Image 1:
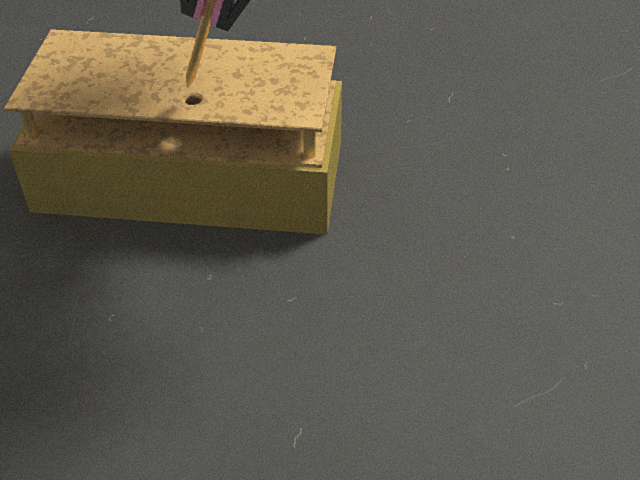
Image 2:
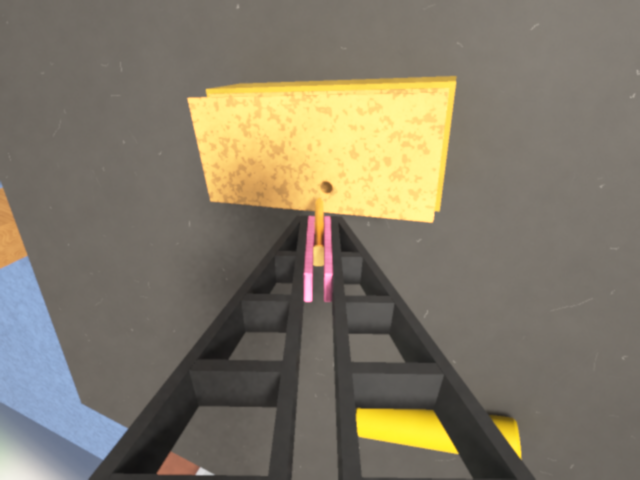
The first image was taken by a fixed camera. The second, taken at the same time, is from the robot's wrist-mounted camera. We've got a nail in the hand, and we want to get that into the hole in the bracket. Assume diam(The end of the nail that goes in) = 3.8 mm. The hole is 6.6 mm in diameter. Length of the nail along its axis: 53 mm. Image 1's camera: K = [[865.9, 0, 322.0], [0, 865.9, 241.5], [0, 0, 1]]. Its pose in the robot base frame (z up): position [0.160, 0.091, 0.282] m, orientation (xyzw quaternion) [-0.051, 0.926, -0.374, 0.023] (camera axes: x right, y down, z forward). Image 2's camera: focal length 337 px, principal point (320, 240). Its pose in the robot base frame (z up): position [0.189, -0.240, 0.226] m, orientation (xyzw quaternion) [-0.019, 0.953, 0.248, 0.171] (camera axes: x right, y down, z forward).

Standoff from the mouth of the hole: 7.1 mm
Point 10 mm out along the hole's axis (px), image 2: (319, 195)
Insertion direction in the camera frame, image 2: [0.33, -0.47, 0.82]
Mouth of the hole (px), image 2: (325, 188)
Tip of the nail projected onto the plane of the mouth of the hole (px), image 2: (324, 192)
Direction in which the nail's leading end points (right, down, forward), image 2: [0.01, -0.50, 0.86]
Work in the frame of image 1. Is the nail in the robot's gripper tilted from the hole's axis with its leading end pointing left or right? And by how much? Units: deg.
Left, 18°
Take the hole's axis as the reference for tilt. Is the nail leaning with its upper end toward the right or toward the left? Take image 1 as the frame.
Its upper end is leaning toward the right.
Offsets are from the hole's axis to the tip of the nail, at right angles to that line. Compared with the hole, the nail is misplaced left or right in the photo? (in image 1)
Left
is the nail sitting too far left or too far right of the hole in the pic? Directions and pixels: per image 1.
too far left
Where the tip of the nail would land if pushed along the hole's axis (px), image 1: (189, 102)
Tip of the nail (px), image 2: (319, 197)
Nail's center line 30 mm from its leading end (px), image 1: (204, 26)
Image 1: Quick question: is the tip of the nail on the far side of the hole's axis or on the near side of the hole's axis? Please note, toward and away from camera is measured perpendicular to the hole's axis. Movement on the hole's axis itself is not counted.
Near side
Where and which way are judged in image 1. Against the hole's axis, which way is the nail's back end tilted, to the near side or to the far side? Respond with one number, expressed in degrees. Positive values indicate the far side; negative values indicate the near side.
-7
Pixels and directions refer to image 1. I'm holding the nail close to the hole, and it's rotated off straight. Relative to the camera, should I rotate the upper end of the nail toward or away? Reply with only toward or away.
away
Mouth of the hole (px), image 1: (193, 98)
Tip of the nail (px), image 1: (187, 87)
